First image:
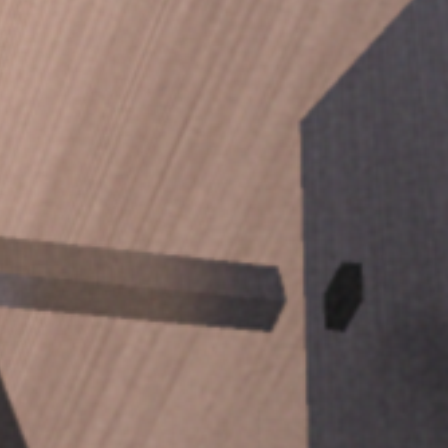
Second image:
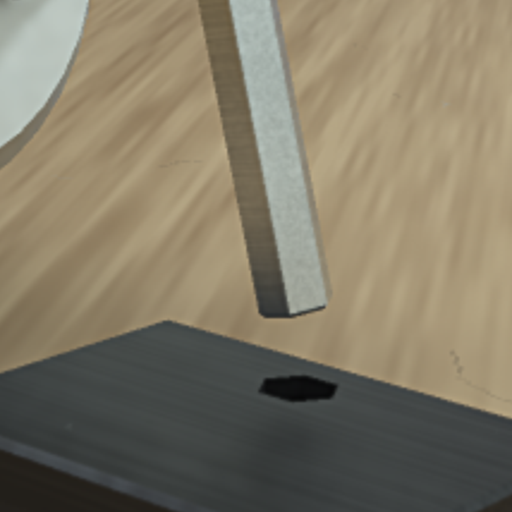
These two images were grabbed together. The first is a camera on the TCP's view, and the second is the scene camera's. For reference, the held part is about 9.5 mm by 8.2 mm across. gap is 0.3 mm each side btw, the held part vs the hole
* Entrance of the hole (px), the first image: (342, 296)
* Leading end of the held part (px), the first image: (267, 298)
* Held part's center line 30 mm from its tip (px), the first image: (43, 275)
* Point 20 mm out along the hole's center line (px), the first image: (188, 254)
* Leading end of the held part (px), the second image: (297, 309)
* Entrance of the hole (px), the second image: (298, 388)
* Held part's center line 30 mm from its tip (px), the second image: (249, 59)
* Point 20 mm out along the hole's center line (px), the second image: (305, 224)
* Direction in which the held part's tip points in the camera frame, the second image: [0.18, 0.97, 0.18]
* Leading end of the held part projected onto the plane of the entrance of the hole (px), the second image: (294, 380)
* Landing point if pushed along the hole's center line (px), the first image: (335, 316)
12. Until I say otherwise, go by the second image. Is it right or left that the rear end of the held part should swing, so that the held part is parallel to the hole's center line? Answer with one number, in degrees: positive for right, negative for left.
13
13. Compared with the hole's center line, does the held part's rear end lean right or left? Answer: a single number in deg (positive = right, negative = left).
-13
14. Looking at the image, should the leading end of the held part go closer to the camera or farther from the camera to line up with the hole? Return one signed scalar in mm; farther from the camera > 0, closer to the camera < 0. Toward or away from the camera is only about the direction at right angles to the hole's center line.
-2.6
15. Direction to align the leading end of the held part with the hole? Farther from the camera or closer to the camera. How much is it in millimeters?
Closer, 2.6 mm
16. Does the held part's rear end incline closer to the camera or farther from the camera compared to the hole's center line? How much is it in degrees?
Farther, 4°
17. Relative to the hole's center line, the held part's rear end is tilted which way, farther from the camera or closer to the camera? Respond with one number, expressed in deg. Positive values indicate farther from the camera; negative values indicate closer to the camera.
4
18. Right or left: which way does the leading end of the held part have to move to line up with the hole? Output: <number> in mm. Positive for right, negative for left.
0.5
